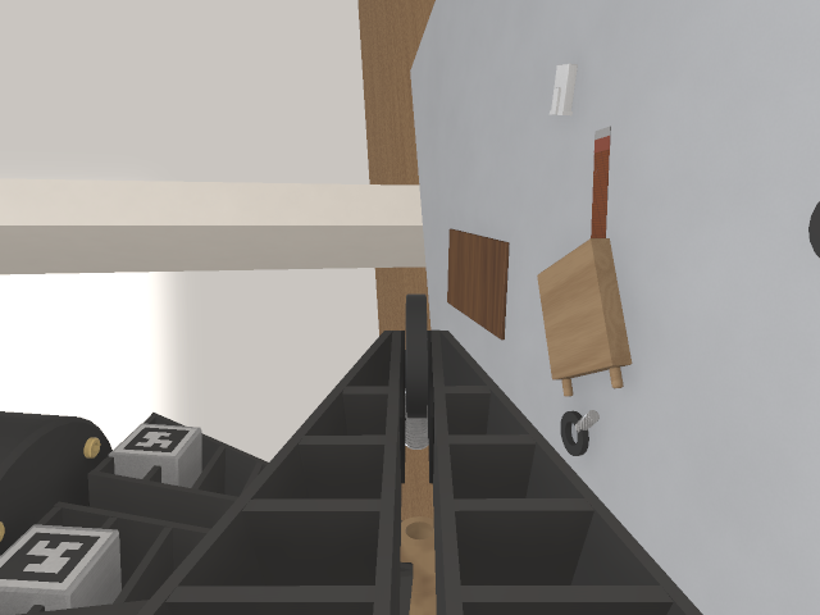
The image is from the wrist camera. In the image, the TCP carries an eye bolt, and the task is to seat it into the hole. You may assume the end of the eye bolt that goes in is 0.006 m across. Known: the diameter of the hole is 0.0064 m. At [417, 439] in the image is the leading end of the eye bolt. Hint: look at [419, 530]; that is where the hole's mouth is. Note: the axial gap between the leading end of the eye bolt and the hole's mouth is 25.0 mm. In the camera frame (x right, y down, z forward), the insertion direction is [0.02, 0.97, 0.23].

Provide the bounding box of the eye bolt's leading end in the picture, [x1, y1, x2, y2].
[403, 428, 430, 450]
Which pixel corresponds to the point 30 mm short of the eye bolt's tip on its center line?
[416, 324]
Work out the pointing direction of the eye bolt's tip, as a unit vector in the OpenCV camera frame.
[0.01, 0.81, 0.58]
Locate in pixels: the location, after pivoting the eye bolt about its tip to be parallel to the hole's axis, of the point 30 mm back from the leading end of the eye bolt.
[414, 298]
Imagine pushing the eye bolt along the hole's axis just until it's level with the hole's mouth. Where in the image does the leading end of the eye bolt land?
[418, 544]
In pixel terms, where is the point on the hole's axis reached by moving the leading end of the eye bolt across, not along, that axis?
[418, 429]
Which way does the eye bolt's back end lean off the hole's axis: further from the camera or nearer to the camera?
nearer
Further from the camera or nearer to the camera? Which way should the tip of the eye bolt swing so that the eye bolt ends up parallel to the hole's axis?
nearer
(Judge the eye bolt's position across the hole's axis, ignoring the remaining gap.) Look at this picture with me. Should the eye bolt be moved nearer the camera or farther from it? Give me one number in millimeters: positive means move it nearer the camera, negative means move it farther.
-4.7 mm
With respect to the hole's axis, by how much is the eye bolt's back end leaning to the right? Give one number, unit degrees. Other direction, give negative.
0
